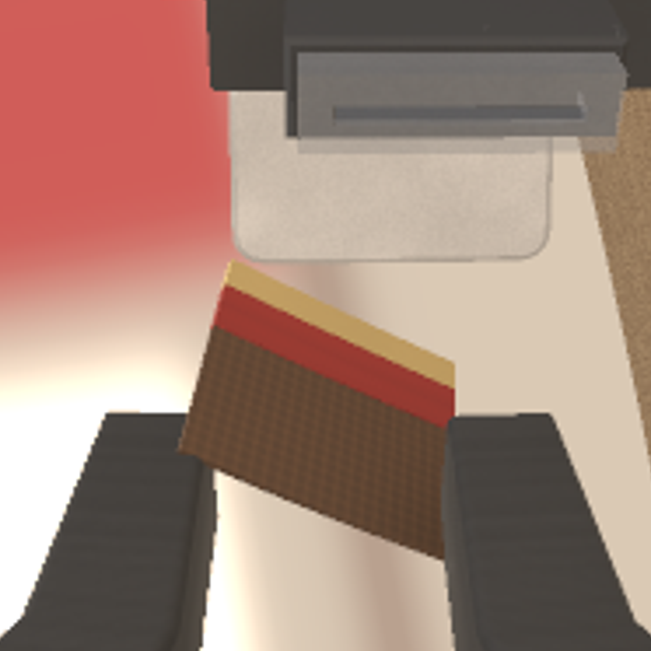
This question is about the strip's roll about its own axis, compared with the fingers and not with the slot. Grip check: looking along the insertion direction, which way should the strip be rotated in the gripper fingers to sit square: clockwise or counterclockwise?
Counterclockwise
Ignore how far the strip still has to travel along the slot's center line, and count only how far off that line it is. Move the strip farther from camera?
No
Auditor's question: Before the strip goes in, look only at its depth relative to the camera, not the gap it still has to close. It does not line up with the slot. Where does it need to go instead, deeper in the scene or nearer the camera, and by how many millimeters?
Nearer the camera, 15 mm
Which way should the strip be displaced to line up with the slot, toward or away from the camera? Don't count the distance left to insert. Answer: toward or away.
toward
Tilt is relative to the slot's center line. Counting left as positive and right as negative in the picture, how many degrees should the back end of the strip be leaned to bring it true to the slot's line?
-5°
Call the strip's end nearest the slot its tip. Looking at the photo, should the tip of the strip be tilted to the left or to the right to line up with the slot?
To the left.
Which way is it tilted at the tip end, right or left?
right
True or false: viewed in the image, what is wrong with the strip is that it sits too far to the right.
False
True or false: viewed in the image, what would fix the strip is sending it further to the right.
True
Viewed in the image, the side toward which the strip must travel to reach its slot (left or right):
Right
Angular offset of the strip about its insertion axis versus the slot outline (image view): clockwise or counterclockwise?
clockwise
